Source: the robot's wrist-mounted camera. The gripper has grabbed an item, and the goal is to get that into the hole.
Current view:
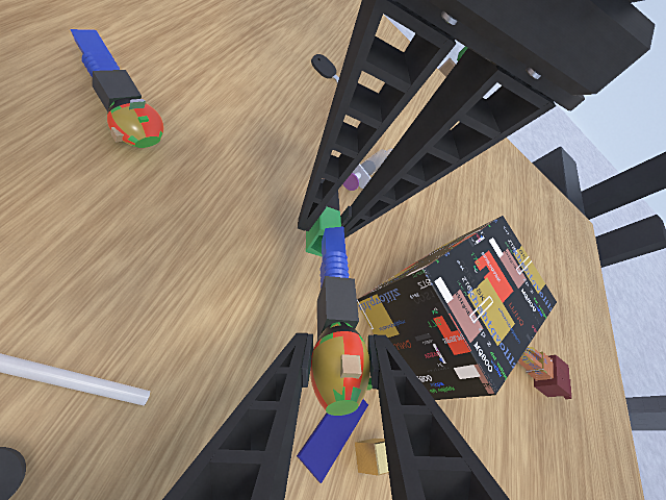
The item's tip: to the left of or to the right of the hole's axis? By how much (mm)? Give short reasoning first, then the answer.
Tip at (331, 235), hole at (323, 244)
Gap along the axis ≈ 7.7 mm
Pushed straight in, it lands at (331, 224)
Its miss has a component of 8.4 px to the right
Scale that way ≈ 1.92 px/mm
Offset = 8.4 / 1.92 = 4.4 mm
=> right, 4.4 mm

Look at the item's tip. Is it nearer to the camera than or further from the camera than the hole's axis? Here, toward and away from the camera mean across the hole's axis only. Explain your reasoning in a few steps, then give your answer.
Tip at (331, 235), hole at (323, 244)
Gap along the axis ≈ 7.7 mm
Pushed straight in, it lands at (331, 224)
Its miss has a component of 19.4 px nearer to the camera
Scale that way ≈ 1.33 px/mm
Offset = 19.4 / 1.33 = 14.6 mm
=> nearer

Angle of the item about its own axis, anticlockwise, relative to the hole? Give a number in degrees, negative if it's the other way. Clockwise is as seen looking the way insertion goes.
+15

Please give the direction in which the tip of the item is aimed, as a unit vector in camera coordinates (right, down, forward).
[-0.04, -0.74, 0.67]

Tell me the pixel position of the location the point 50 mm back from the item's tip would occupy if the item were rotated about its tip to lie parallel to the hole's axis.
(337, 326)

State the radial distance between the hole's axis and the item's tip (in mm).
15.2 mm
